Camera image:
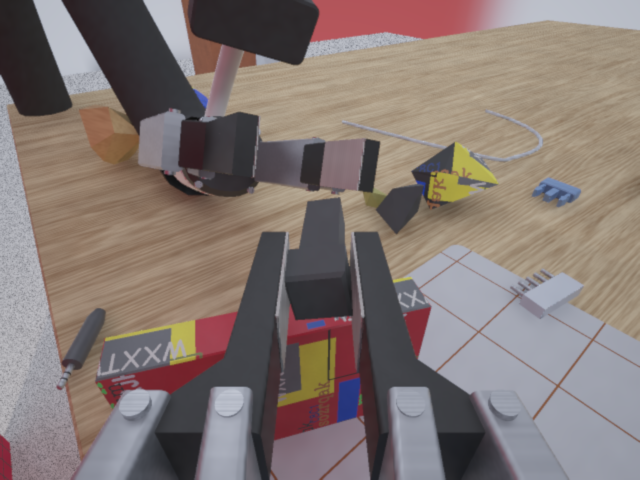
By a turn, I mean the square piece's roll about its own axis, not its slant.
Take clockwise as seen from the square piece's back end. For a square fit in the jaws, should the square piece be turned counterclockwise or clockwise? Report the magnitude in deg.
Clockwise, 10.3 deg
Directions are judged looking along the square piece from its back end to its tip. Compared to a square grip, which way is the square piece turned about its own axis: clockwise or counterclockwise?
Counterclockwise
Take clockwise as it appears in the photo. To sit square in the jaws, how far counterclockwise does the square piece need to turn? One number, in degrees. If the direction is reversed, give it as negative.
-10.3
